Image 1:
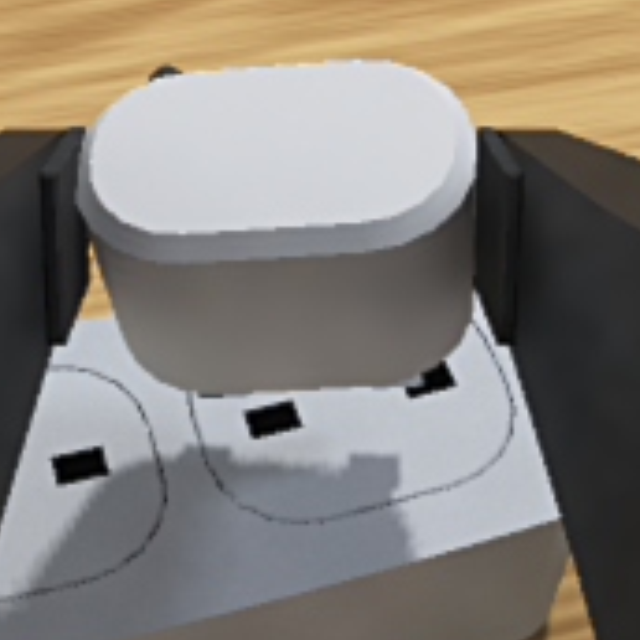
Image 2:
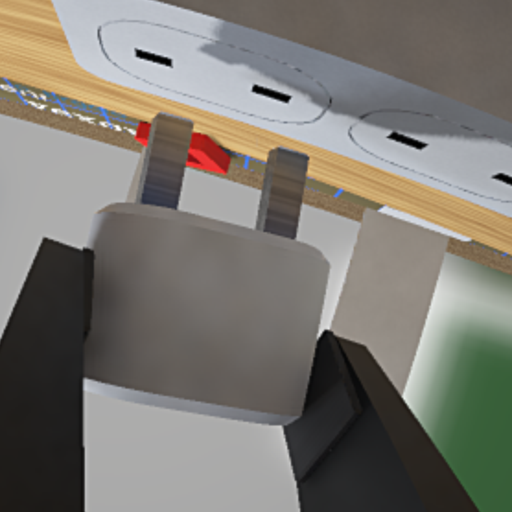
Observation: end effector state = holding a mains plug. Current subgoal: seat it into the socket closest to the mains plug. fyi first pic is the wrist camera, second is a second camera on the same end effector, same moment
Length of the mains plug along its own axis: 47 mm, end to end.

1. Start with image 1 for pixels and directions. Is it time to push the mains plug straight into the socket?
Not yet. Tilt the mains plug's tail end 6° right and 4° to the far side, pivoting on its tip. Turn it 17° counterclockwise, as seen from its tail end. Move the mains plug 5 mm right and 4 mm to the far side. Then slide it straight in.
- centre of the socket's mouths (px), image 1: (351, 399)
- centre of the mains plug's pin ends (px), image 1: (309, 381)
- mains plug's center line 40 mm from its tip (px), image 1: (277, 185)
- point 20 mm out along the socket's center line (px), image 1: (357, 309)
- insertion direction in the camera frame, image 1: [0.00, 0.70, 0.71]
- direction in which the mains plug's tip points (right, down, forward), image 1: [0.10, 0.65, 0.75]
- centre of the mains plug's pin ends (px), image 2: (233, 134)
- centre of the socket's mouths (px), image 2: (212, 75)
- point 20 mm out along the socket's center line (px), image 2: (179, 179)
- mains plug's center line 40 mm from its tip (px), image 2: (188, 363)
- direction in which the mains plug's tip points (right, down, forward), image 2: [0.20, -0.98, 0.07]
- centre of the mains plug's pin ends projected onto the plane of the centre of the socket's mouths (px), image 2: (249, 82)
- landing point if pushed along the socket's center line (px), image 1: (308, 423)
